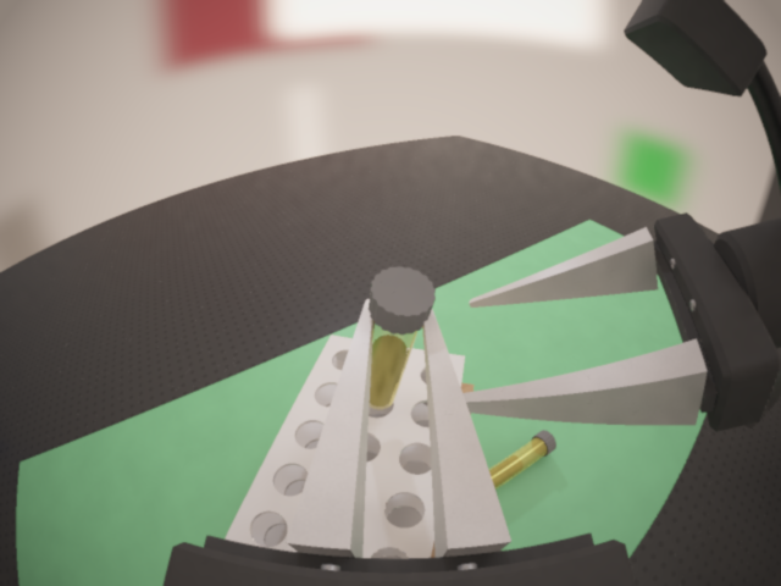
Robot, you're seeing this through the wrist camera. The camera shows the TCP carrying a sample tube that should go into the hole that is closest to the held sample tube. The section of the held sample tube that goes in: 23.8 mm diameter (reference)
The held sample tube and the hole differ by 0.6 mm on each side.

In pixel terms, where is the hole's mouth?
[377, 404]

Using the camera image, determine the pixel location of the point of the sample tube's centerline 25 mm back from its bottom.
[382, 379]

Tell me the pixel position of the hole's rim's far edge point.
[376, 391]

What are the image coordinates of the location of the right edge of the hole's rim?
[393, 403]

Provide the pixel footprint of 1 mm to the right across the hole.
1.3

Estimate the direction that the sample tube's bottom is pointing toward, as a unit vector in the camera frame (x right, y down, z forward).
[-0.13, 0.65, 0.75]

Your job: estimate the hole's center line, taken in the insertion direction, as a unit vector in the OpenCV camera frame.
[0.02, 0.81, 0.59]

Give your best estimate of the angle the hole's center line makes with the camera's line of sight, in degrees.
36 deg

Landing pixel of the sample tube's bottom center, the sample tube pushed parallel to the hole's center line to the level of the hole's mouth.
[379, 407]

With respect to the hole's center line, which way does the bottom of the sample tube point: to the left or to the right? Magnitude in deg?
left, 7 deg

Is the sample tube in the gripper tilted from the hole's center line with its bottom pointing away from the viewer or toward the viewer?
away

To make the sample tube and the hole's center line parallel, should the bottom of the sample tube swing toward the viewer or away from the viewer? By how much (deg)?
toward, 14 deg

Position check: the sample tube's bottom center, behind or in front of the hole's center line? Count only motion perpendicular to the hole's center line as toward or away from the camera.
in front

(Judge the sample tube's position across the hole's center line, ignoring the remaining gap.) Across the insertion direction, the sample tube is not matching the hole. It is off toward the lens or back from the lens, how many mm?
Toward the lens, 3 mm.
